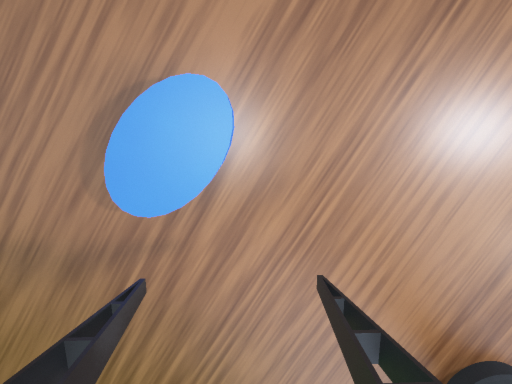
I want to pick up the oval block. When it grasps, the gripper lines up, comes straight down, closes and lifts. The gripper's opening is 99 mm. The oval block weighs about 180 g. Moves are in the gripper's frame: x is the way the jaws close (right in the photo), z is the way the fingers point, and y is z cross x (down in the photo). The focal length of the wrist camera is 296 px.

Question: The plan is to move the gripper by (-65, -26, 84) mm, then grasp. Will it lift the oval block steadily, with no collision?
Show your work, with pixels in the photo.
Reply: Open fingertips: (98, 207) and (217, 205)
Their height above the table: 9 mm
Way in: clear.
The fingers overlap it by 18 mm from their tips.
They meet a corner or a slope.
That's too steep for friction to hold.
Answer: No.
